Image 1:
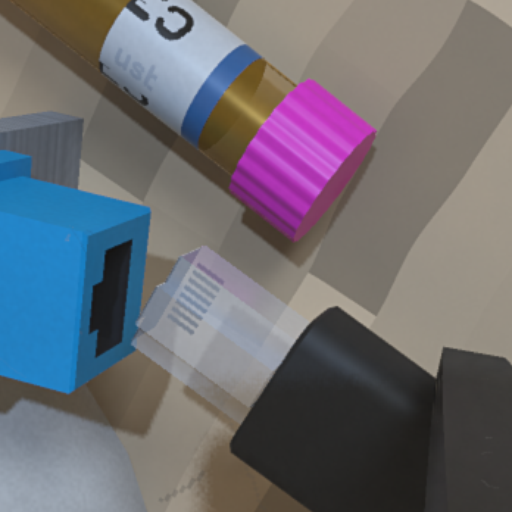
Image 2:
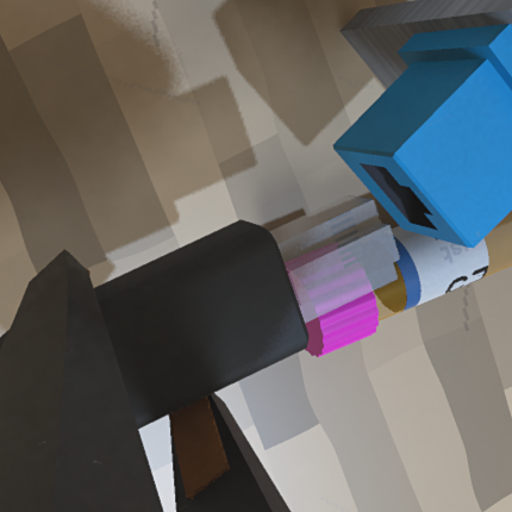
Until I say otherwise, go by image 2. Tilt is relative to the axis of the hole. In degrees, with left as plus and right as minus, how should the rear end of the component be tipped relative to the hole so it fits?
-19°
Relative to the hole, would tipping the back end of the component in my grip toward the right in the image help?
Yes
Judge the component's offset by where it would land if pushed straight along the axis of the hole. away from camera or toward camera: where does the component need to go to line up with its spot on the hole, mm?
toward camera, 1.3 mm
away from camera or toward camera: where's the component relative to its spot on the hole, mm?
away from camera, 1.3 mm
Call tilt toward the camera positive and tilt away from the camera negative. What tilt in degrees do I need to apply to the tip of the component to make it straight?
+12°
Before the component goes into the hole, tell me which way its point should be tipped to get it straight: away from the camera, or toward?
Toward
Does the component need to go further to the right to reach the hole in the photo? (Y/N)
N
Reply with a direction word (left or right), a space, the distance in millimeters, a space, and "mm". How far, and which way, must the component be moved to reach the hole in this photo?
left 1.4 mm
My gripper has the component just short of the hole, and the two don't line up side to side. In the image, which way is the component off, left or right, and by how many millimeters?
Right, 1.4 mm
